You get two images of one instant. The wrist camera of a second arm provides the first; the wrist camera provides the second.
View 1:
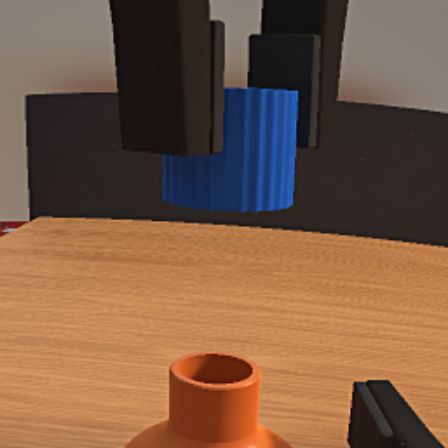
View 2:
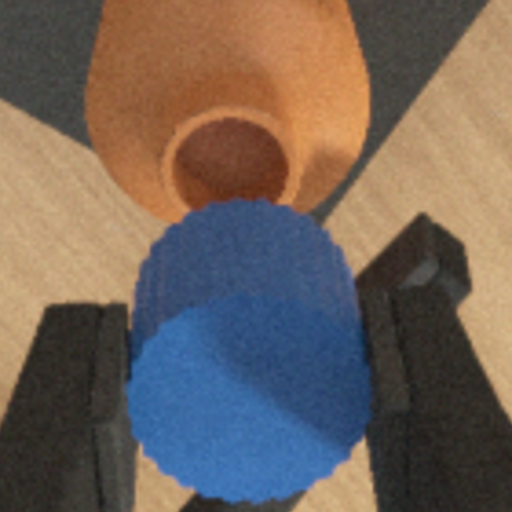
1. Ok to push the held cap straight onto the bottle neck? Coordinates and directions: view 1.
No. Move the held cap 0.9 mm to the left. Then push it straight on.
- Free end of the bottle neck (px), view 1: [215, 368]
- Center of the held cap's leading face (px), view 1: [227, 199]
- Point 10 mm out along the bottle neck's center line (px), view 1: [217, 318]
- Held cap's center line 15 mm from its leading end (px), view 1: [229, 114]
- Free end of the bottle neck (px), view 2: [230, 171]
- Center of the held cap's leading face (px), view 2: [244, 298]
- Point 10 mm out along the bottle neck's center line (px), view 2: [231, 206]
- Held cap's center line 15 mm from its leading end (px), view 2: [248, 375]
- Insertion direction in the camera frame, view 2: [-0.02, -0.52, 0.85]
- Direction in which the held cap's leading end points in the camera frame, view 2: [-0.02, -0.52, 0.85]
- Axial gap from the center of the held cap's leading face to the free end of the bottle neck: 31.9 mm
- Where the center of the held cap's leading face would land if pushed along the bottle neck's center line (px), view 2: [238, 173]
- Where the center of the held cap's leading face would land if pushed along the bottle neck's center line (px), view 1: [220, 367]
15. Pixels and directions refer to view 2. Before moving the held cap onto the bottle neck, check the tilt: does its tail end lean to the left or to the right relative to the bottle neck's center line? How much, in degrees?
0°
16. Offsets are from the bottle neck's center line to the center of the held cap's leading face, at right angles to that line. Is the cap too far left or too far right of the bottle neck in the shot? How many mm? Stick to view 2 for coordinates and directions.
Right, 1.0 mm
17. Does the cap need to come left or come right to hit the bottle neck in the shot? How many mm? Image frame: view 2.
Left, 1.0 mm
